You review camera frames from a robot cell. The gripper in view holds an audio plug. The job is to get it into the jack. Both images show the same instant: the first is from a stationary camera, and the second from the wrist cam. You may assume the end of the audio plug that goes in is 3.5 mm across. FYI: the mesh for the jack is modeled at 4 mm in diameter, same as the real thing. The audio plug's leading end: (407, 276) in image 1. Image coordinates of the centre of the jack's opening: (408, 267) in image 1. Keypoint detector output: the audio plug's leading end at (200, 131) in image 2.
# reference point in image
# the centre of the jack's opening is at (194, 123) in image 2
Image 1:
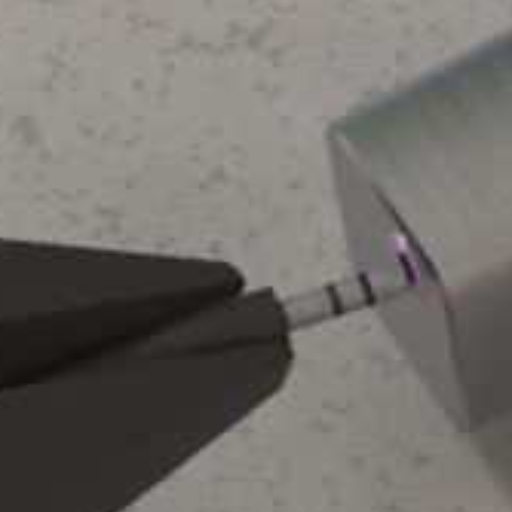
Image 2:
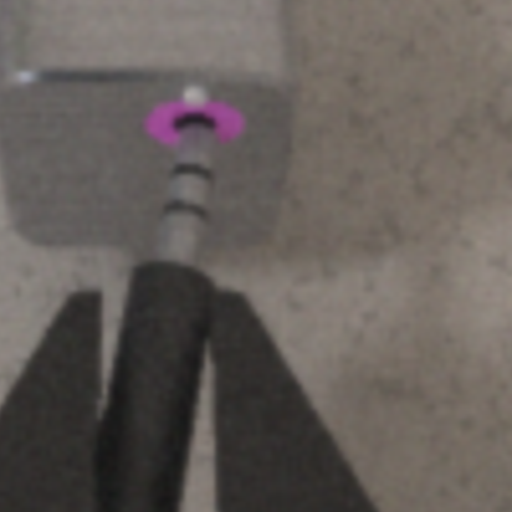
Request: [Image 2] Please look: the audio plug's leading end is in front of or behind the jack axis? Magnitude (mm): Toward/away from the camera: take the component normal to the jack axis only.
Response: 0.7 mm behind
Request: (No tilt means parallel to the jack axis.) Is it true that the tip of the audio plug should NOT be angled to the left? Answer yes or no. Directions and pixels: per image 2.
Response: no
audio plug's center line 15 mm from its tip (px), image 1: (270, 320)
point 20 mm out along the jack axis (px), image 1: (239, 357)
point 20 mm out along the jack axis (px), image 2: (198, 352)
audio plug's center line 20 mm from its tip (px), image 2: (160, 352)
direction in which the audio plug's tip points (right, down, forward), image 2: [0.17, -0.81, 0.57]
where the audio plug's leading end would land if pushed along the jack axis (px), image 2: (199, 127)
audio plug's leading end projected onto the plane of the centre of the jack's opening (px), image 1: (411, 274)
